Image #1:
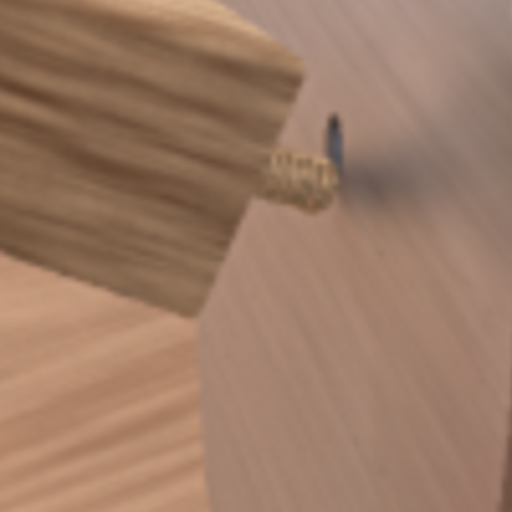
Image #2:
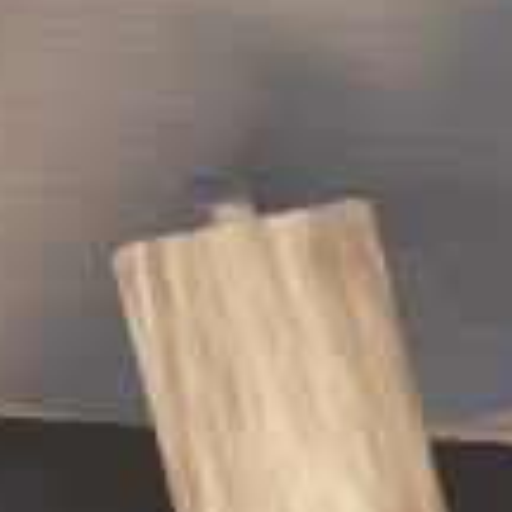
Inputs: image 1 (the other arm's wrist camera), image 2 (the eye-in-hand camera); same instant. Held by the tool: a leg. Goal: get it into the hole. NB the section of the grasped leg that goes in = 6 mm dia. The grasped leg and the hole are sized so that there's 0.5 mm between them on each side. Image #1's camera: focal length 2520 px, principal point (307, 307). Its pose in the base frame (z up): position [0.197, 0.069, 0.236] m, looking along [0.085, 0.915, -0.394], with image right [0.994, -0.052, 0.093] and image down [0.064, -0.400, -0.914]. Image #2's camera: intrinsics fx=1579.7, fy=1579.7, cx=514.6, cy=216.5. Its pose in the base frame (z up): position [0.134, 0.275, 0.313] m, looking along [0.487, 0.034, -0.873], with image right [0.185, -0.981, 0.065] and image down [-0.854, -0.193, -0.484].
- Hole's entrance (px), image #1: (333, 149)
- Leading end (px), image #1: (321, 187)
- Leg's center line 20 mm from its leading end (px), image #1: (166, 139)
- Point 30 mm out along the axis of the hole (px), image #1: (47, 145)
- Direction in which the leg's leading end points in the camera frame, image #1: [0.77, 0.21, 0.60]
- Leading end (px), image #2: (234, 218)
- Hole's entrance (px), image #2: (214, 193)
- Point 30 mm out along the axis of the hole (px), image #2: (181, 429)
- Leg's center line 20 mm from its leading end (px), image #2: (262, 330)
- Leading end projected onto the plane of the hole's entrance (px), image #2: (236, 208)
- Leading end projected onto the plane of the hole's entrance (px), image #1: (335, 187)
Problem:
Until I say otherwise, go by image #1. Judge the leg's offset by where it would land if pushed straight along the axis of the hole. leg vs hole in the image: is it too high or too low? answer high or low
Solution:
low
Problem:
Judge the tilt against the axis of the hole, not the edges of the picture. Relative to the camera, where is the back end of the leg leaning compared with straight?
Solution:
Toward the camera
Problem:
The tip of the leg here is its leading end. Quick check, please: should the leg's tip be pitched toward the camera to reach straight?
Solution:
Yes
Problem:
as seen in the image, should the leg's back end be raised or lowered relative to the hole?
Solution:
it should be lowered.
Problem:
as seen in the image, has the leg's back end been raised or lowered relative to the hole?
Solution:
it's been raised.
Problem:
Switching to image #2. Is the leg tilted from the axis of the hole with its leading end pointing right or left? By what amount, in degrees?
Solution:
13 deg left
